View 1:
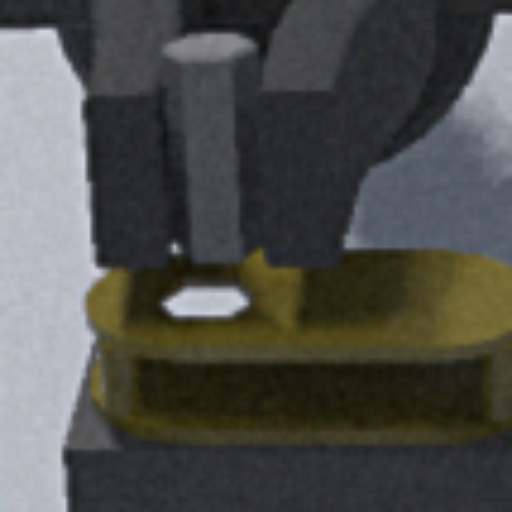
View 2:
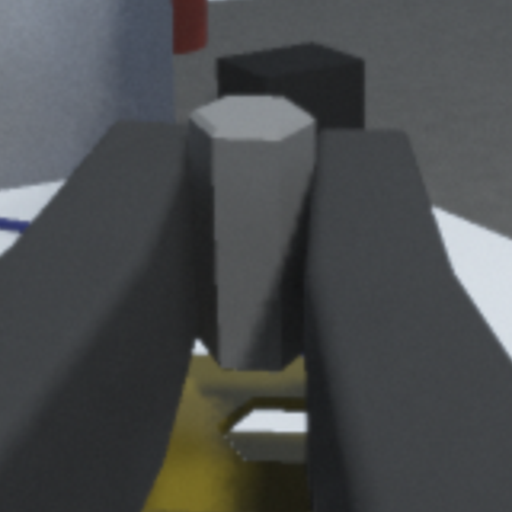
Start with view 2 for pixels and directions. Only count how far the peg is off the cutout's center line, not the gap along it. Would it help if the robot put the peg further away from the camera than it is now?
No
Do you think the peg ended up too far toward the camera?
No
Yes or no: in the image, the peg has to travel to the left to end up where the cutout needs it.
No
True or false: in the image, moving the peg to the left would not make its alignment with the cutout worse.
False
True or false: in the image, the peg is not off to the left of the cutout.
False
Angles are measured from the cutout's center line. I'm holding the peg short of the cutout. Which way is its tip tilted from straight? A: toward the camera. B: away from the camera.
B
